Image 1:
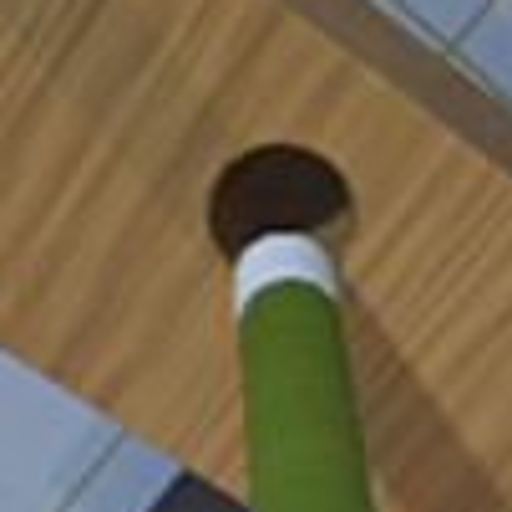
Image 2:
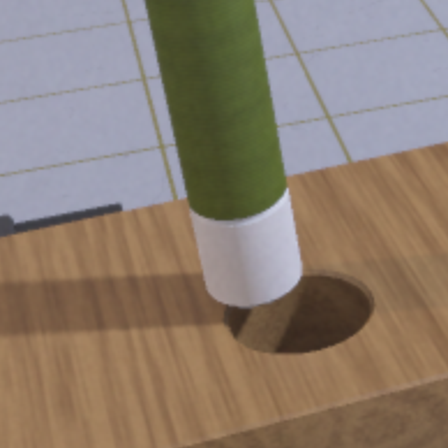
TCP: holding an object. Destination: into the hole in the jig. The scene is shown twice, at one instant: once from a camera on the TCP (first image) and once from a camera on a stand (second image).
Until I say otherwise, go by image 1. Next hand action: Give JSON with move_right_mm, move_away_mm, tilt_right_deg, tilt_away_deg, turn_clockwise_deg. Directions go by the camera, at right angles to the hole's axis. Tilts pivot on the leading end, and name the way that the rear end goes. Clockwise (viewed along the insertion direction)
{"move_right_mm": -1.0, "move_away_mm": -6.9, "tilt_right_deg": -5, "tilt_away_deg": 1, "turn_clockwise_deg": 0}
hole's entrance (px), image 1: (282, 219)
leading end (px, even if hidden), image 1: (284, 280)
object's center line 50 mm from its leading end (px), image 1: (307, 470)
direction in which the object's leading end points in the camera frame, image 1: [-0.08, -0.58, 0.81]
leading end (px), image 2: (255, 282)
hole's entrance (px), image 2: (299, 309)
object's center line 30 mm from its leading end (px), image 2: (216, 83)
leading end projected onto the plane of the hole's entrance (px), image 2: (257, 296)
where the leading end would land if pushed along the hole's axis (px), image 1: (285, 272)
